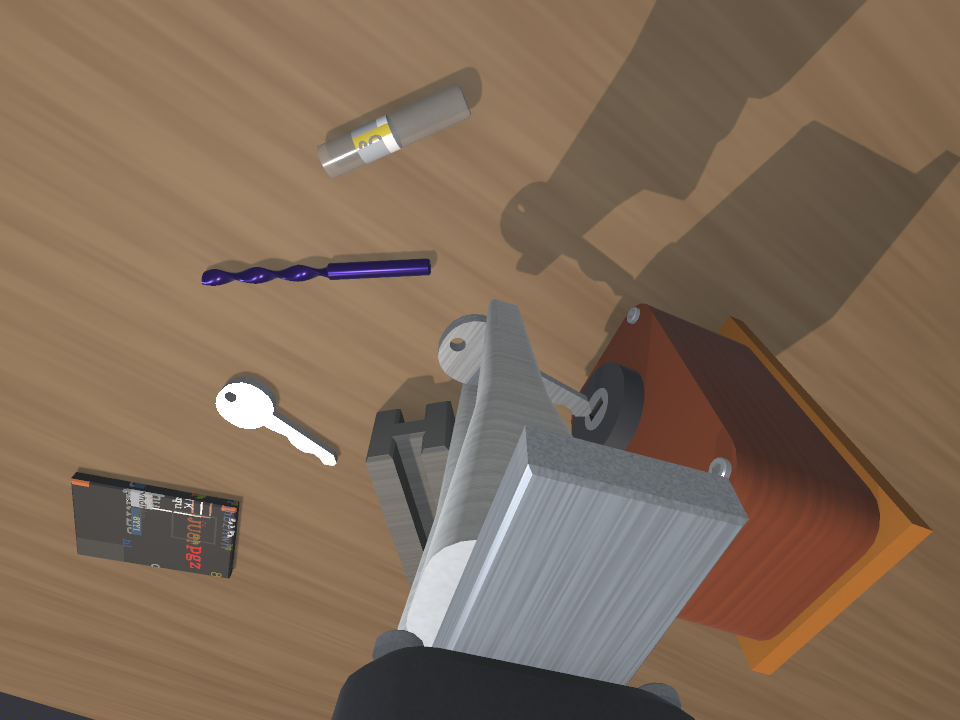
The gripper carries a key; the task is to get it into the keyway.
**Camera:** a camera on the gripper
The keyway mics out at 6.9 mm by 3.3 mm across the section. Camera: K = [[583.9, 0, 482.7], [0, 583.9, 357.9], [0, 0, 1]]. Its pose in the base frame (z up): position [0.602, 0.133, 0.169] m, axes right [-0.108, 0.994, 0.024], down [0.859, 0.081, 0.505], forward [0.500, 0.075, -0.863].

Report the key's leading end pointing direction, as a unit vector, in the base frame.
[0.47, 0.88, -0.07]
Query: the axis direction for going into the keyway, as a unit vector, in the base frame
[0.30, 0.95, 0.00]
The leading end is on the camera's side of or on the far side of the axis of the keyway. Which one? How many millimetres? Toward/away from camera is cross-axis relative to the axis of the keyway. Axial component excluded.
far side, 1.0 mm
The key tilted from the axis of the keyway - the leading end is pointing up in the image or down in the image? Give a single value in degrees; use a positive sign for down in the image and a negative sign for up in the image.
+7
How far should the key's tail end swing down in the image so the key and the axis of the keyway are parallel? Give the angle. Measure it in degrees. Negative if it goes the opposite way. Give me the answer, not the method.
+7
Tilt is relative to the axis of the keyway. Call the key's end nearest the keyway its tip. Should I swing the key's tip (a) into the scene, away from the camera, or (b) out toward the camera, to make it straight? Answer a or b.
b
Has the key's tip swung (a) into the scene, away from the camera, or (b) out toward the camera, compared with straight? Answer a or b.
a
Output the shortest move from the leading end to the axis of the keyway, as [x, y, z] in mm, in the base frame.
[-1.6, 0.5, 0.2]
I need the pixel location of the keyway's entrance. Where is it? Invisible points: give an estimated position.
(596, 409)
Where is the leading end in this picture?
(588, 411)
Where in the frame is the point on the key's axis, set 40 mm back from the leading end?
(469, 346)
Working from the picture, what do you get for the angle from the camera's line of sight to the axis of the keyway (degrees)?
65°
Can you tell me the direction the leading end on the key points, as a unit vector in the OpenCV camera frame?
[0.82, 0.44, 0.36]
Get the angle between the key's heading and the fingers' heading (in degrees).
84°
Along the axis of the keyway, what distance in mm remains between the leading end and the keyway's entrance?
1.5 mm
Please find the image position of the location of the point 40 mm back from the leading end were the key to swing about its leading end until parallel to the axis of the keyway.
(455, 363)
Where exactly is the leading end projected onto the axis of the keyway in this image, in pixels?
(591, 407)
